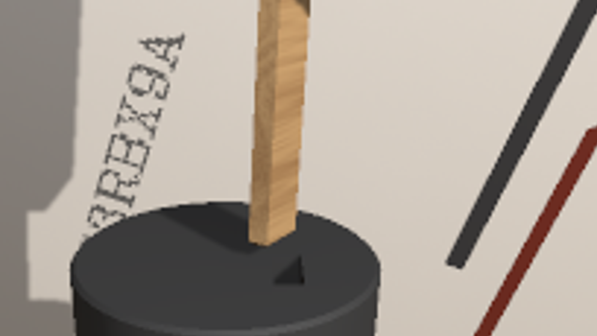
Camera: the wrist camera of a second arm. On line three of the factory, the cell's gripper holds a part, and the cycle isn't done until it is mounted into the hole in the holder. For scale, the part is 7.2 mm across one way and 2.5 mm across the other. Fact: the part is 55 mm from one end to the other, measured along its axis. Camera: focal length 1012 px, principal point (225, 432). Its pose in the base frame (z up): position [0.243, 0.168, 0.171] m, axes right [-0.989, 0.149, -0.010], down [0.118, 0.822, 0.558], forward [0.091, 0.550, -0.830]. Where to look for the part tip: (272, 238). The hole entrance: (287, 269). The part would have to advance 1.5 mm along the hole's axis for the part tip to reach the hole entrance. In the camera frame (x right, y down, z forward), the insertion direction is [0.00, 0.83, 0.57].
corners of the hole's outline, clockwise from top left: (271, 254), (300, 254), (304, 285), (273, 285)
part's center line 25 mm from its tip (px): (284, 17)
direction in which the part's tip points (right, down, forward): [-0.03, 0.87, 0.50]
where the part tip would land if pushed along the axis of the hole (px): (271, 250)

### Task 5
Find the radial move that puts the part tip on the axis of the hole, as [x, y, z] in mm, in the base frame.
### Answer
[-1.7, 0.3, 5.4]

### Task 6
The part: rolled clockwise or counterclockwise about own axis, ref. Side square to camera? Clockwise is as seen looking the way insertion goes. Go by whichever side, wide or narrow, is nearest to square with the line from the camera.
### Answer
clockwise

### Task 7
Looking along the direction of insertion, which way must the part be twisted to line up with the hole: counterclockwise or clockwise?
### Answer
counterclockwise

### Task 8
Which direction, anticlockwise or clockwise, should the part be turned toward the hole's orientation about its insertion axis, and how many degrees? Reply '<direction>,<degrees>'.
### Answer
anticlockwise,31

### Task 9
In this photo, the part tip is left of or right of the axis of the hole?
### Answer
left

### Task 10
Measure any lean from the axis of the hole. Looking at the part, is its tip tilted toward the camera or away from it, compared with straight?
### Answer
toward

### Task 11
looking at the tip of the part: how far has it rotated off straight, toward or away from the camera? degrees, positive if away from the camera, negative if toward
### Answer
-5°

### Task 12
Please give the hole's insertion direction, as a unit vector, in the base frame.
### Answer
[0.15, 0.99, -0.01]

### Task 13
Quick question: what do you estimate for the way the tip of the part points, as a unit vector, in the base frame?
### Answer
[0.18, 0.98, 0.07]

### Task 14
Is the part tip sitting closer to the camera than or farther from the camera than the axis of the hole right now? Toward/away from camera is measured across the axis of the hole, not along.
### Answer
farther

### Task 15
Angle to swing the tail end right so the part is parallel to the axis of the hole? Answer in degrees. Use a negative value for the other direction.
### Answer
-1
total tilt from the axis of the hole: 5°
